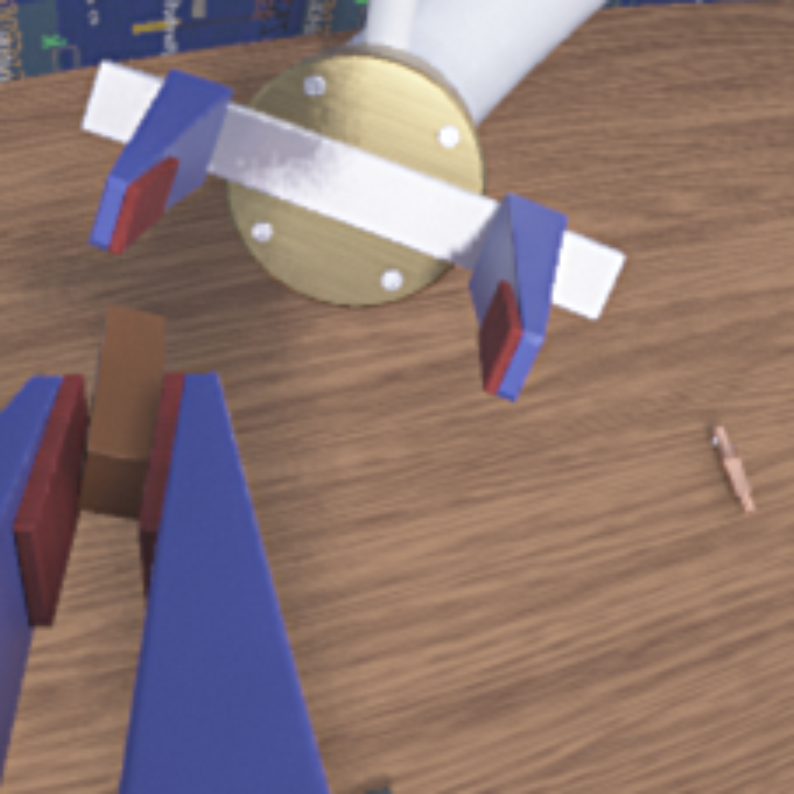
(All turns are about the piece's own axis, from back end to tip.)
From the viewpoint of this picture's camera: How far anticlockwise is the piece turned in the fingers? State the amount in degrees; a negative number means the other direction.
-16
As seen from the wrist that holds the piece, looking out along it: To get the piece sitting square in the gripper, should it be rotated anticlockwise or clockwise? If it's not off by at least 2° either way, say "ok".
Anticlockwise
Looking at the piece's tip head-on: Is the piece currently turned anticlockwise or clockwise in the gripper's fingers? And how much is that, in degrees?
Anticlockwise, 16°
